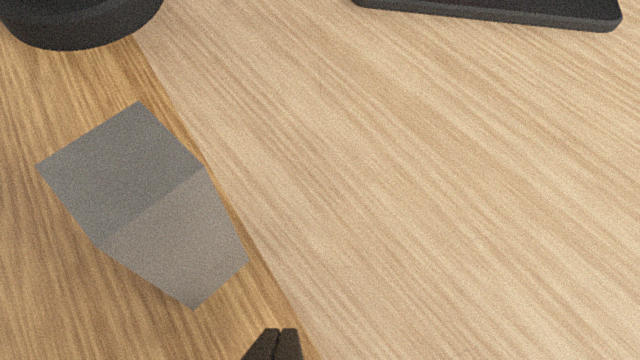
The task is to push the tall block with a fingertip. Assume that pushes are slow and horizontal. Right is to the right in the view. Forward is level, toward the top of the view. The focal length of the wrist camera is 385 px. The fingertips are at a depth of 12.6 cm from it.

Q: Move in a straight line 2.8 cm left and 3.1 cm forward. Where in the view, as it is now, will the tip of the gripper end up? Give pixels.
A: [207, 250]

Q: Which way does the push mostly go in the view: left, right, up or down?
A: up

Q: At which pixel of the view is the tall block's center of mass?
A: [171, 226]

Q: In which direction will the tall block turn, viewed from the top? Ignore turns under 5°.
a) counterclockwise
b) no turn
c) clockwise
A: a

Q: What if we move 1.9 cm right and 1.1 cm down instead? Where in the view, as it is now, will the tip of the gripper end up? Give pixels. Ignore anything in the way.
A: [335, 347]
